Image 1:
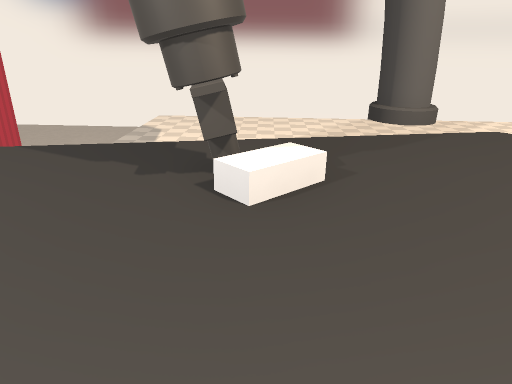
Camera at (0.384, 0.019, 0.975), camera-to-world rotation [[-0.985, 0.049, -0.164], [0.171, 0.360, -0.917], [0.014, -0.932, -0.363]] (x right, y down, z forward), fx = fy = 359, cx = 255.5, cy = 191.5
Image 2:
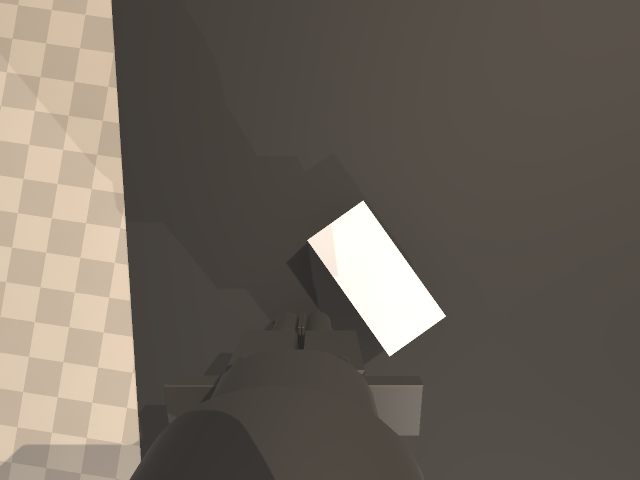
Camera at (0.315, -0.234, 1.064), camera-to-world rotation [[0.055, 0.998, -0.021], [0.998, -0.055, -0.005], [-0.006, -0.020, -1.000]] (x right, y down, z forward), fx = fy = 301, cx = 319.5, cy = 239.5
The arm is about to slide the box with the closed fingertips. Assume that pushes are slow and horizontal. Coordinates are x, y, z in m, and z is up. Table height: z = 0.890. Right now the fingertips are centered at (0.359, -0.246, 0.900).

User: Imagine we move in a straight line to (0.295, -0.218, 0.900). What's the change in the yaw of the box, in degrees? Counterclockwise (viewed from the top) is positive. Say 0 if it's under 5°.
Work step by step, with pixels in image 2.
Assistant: The push goes from (303, 329) to (349, 207).
In image 2, it goes mostly up.
The center of mass is at (372, 276).
The push's line passes left of the center of mass.
Pushing up, left of the center of mass, turns it clockwise.
Answer: -44
